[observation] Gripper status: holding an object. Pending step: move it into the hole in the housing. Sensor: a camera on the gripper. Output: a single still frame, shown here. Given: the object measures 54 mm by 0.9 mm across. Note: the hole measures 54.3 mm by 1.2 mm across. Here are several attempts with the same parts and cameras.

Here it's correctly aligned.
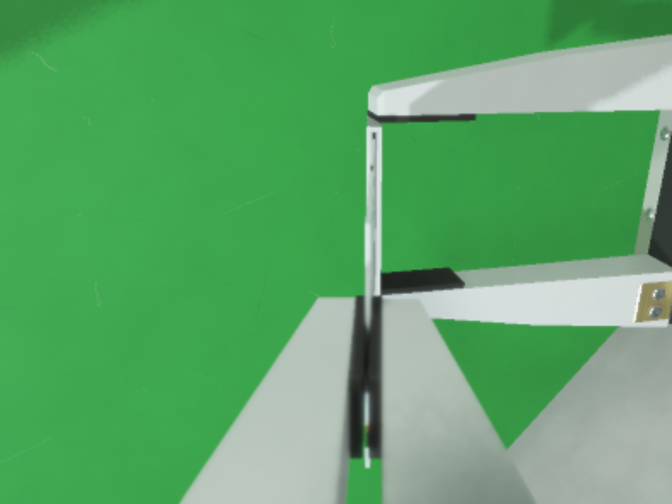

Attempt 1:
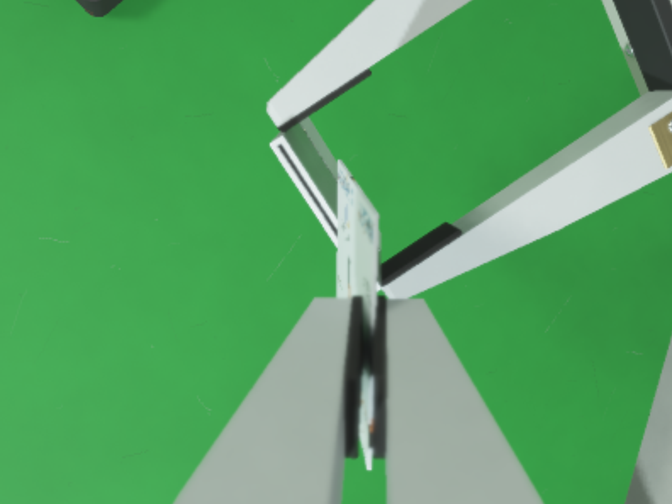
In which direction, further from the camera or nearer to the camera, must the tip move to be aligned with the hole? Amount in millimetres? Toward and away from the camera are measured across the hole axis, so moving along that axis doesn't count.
6.7 mm nearer

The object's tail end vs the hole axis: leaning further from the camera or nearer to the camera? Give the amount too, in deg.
7° nearer

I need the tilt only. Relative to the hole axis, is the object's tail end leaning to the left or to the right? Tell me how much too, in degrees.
7° right
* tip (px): (338, 245)
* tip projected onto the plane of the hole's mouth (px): (339, 243)

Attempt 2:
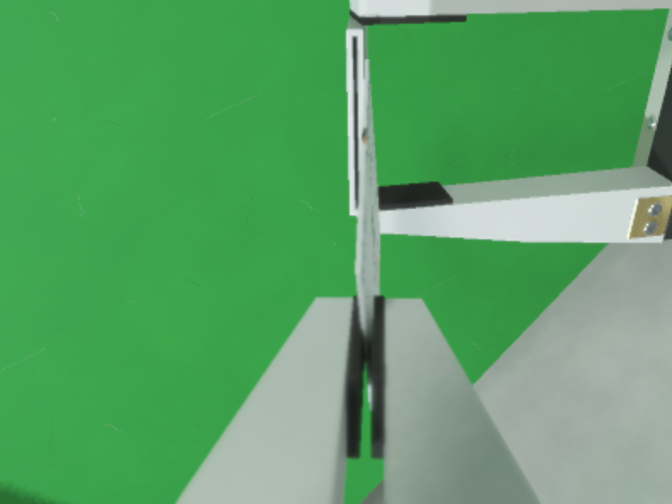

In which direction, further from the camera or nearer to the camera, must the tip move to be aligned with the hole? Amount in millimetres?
0.6 mm nearer

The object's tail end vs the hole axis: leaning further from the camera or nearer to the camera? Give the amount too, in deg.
11° further

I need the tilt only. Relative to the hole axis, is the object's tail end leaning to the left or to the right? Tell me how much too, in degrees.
1° right
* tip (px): (373, 150)
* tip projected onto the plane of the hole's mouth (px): (373, 133)
